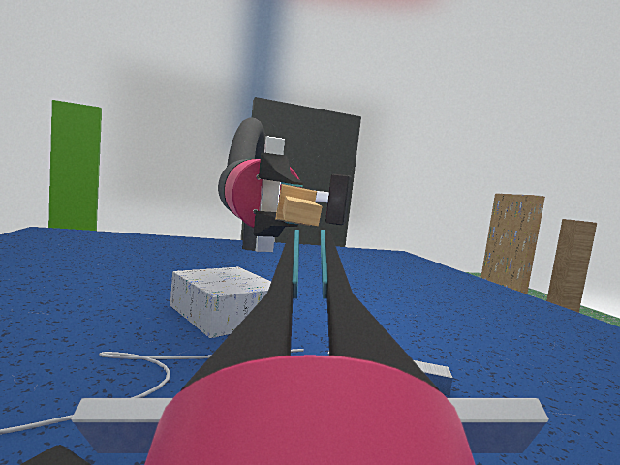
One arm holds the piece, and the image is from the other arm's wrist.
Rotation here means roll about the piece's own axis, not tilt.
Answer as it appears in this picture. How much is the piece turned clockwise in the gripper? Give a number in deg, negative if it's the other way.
+4.9
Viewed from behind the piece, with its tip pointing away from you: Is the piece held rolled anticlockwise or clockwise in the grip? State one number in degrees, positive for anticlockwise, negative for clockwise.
+4.9
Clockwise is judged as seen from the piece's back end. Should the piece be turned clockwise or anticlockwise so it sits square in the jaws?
clockwise
